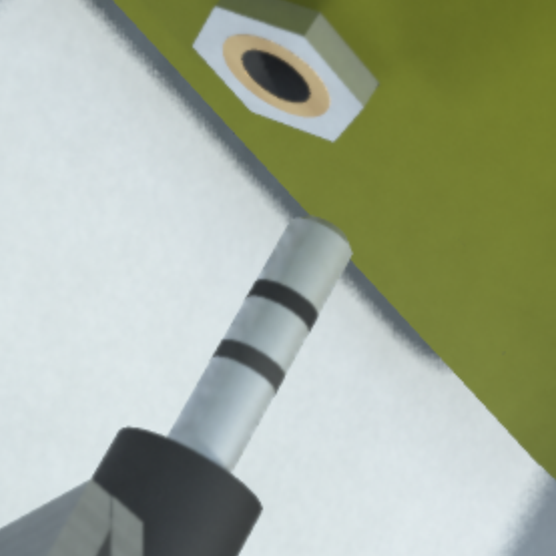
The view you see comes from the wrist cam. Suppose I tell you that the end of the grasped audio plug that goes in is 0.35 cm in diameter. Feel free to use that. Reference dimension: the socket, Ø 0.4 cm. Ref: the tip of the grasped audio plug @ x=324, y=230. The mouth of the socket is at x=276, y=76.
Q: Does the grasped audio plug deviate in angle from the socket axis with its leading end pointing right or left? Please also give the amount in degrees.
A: Left, 2.6°
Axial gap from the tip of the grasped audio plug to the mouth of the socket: 5 mm

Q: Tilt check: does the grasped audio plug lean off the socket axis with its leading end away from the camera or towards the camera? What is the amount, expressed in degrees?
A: Towards, 0.5°
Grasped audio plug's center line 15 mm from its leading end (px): x=179, y=490
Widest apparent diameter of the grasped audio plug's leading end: 49 px
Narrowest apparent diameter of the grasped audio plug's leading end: 19 px

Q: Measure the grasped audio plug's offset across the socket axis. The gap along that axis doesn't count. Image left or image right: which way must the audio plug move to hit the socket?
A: Image left

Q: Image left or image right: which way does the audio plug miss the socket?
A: Image right
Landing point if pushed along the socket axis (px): x=369, y=158

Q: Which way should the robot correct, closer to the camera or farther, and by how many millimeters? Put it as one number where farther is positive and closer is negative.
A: -2 mm
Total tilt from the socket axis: 2.6°
